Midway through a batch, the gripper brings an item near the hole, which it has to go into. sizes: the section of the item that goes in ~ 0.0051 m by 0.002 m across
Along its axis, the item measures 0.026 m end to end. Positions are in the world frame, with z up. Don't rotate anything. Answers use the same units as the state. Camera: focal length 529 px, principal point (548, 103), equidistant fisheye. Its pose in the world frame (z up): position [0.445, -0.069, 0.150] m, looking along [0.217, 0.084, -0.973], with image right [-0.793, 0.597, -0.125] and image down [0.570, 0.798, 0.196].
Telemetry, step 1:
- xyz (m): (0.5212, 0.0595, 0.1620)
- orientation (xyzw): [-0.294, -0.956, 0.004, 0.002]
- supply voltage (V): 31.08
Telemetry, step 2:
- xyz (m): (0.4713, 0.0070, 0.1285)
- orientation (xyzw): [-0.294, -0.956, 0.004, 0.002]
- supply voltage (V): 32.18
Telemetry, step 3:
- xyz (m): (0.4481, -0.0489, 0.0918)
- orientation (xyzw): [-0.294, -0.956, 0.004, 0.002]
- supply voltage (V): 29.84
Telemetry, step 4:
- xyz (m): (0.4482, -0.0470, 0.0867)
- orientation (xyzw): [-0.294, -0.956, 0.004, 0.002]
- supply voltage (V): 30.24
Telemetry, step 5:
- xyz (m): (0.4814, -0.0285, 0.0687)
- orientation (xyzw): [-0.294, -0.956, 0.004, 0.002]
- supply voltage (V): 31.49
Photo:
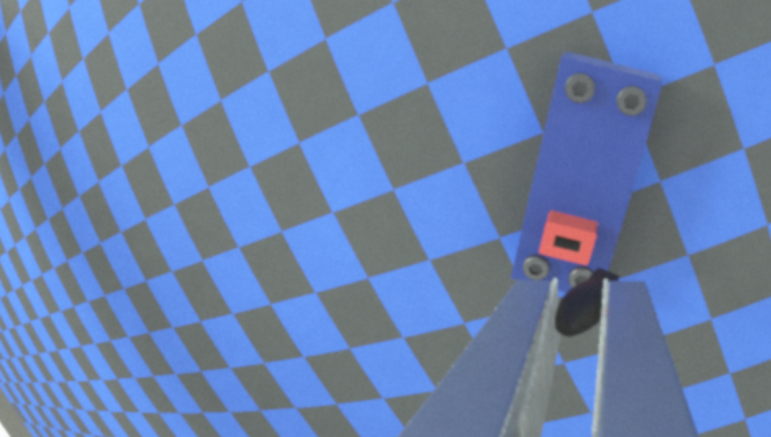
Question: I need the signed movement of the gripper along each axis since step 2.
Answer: (0.0101, -0.0355, -0.0598)

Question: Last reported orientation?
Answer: [-0.294, -0.956, 0.004, 0.002]

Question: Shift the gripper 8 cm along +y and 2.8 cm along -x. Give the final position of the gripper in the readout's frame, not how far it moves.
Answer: (0.4534, 0.0515, 0.0687)

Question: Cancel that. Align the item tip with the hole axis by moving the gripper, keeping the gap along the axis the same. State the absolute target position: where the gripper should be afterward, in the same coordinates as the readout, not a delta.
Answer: (0.4868, -0.0367, 0.0687)
